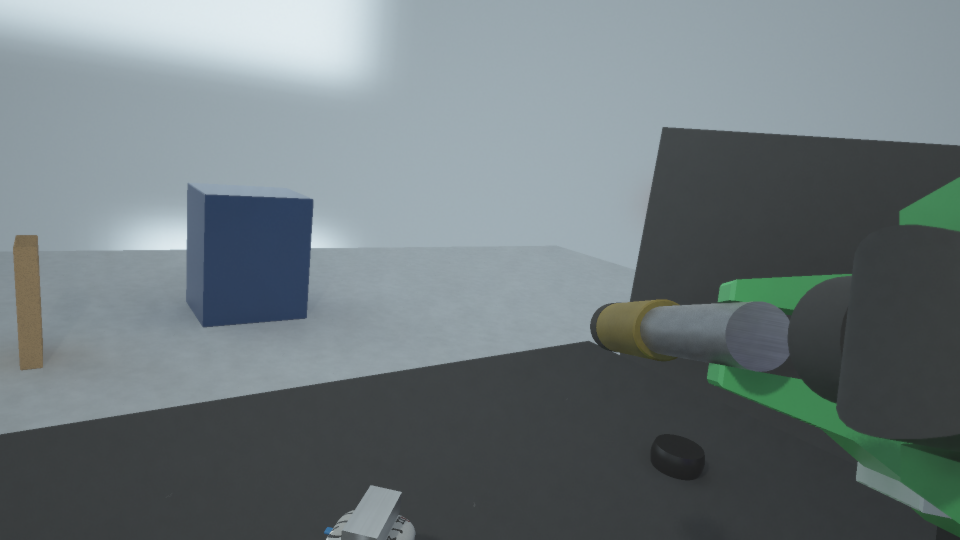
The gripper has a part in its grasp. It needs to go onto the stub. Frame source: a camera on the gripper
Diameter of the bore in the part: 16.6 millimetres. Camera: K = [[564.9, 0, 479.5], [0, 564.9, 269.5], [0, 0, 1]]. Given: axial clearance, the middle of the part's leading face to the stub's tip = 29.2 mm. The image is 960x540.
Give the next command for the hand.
It's lined up and straight, so push it straight on.
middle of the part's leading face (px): (849, 340)
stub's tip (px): (759, 336)
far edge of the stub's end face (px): (793, 338)
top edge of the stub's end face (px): (760, 301)
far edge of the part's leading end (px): (911, 344)
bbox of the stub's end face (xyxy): [725, 301, 793, 371]
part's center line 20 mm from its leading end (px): (949, 346)
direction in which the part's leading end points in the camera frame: [-0.04, 0.08, 1.00]
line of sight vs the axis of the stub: 29 degrees
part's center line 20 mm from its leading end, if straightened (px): (949, 346)
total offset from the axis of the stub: 0 mm
